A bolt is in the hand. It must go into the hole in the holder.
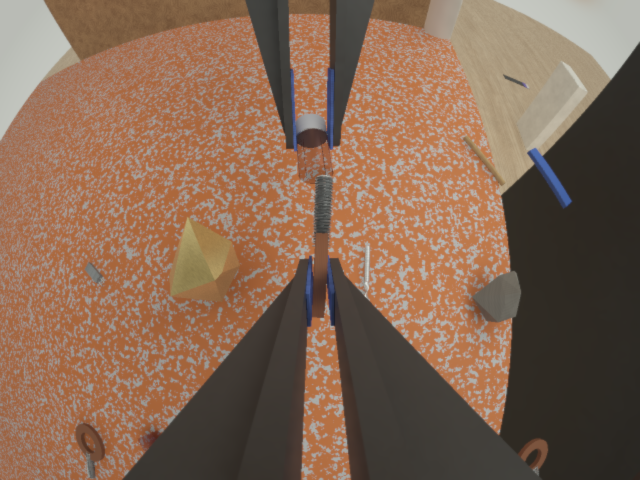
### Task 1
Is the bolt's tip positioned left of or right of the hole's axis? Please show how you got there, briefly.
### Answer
Tip at [324, 177], hole at [316, 175]
Gap along the axis ≈ 3.8 mm
Pushed straight in, it lands at [323, 170]
Its miss has a component of 8.0 px right
Scale that way ≈ 2.29 px/mm
Offset = 8.0 / 2.29 = 3.5 mm
=> right
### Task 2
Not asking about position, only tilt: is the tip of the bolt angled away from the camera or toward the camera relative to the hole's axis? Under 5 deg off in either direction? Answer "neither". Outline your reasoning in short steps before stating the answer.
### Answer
If it were straight, the bolt would be seen about 58° from end-on
It's seen about 73° from end-on
Its tail end leans 73 - 58 = 15° away from the camera, so its tip points toward the camera
=> toward
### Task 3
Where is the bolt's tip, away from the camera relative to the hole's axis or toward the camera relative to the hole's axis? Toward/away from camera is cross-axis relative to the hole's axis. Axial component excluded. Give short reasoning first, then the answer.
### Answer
Tip at [324, 177], hole at [316, 175]
Gap along the axis ≈ 3.8 mm
Pushed straight in, it lands at [323, 170]
Its miss has a component of 4.1 px toward the camera
Scale that way ≈ 1.24 px/mm
Offset = 4.1 / 1.24 = 3.3 mm
=> toward
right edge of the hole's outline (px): [325, 174]
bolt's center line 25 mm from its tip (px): [321, 236]
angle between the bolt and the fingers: 74 deg
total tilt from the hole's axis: 18 deg
